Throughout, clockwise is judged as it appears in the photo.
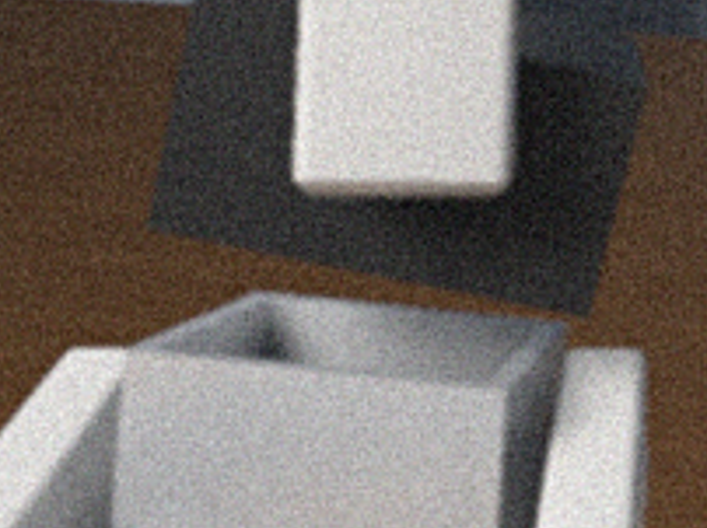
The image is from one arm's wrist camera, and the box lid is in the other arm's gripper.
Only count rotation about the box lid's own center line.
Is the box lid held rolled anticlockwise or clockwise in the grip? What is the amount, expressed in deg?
2° clockwise

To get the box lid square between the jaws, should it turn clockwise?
No
